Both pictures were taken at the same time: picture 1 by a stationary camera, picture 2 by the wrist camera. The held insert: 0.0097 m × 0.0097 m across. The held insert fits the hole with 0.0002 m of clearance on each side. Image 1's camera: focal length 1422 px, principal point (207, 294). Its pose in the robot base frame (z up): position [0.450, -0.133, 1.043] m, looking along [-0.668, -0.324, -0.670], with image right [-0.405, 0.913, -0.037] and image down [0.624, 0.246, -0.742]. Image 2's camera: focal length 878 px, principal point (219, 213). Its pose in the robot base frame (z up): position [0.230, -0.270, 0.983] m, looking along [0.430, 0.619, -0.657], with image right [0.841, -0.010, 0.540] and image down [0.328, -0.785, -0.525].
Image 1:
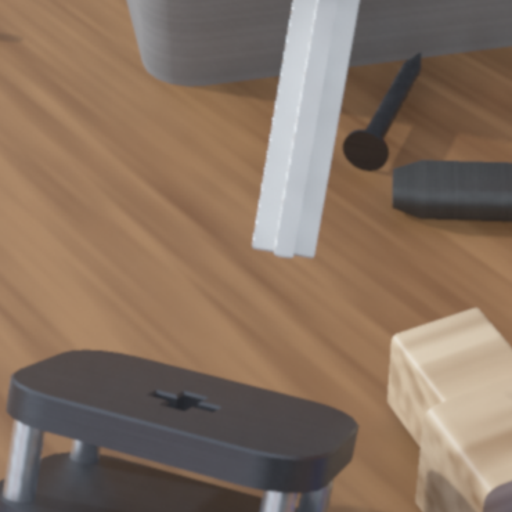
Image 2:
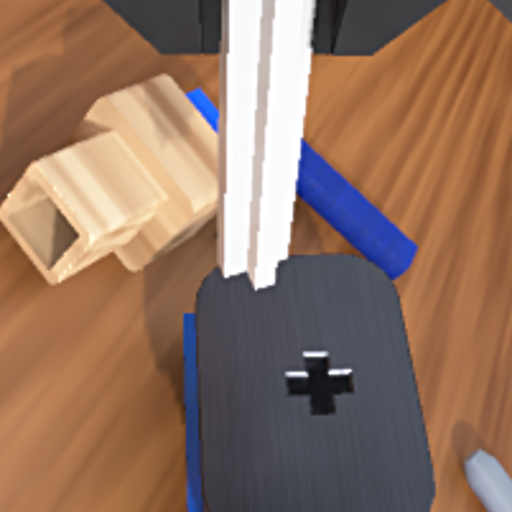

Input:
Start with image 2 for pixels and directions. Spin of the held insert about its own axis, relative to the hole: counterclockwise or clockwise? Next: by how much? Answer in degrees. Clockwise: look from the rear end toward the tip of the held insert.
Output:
Counterclockwise, 18°
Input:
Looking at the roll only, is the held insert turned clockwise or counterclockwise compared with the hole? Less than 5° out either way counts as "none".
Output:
Counterclockwise
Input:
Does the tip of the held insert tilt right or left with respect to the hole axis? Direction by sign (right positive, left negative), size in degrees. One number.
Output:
-1
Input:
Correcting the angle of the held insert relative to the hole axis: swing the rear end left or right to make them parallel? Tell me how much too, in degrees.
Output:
Left, 1°
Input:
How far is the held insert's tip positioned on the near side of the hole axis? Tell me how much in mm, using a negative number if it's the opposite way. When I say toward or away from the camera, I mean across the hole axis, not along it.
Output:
-6
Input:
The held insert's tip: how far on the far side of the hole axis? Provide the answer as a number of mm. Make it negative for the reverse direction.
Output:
6
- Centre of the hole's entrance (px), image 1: (184, 400)
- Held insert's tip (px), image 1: (282, 252)
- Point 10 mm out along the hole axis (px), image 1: (194, 338)
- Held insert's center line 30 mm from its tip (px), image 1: (315, 61)
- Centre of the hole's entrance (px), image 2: (319, 383)
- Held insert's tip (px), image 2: (252, 260)
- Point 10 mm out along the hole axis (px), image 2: (324, 354)
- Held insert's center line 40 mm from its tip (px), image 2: (264, 60)
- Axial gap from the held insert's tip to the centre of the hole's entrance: 24 mm
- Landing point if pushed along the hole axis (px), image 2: (248, 341)
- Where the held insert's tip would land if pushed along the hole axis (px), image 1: (255, 400)
